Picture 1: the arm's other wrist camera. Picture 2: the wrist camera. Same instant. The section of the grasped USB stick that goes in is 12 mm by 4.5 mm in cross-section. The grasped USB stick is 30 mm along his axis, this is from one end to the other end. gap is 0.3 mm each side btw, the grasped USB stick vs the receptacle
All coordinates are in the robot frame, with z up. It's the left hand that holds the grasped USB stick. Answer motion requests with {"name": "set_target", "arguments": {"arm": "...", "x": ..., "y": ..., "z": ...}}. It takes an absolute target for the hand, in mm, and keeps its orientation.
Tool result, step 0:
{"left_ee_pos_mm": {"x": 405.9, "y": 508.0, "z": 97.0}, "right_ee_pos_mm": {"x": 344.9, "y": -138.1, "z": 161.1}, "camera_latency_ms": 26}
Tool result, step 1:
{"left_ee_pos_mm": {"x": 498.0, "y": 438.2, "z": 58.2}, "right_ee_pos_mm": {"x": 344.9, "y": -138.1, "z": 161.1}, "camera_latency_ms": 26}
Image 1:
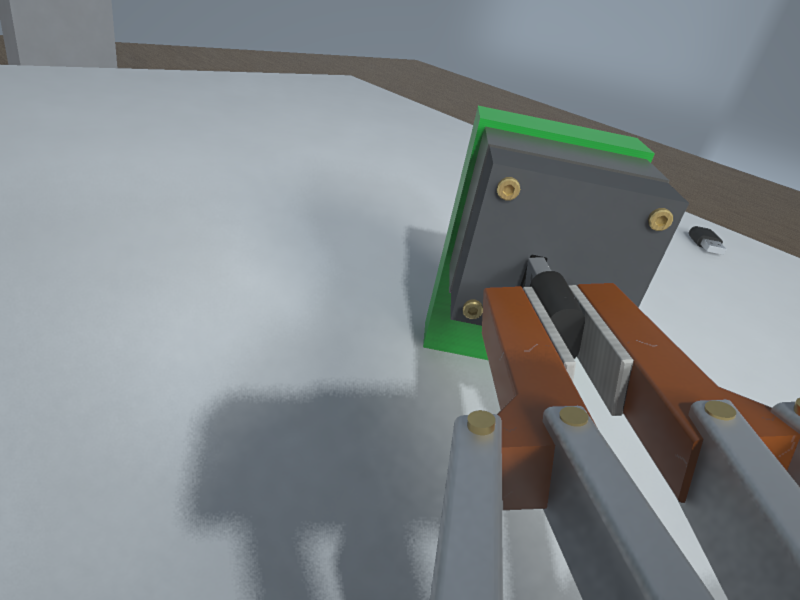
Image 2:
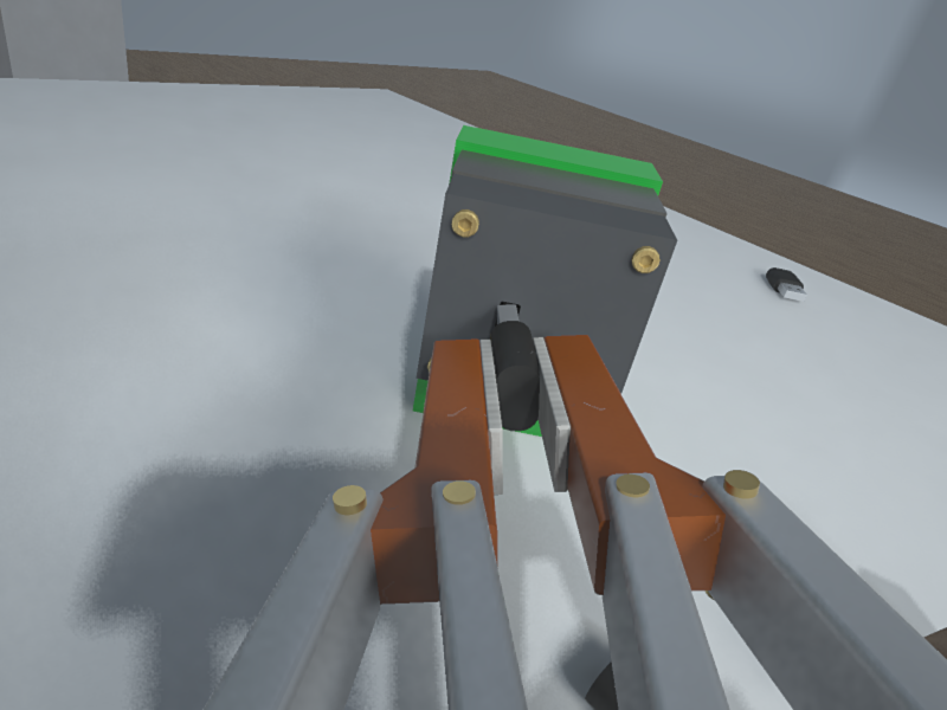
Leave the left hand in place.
{"name": "set_target", "arguments": {"arm": "left", "x": 498.0, "y": 438.2, "z": 58.2}}
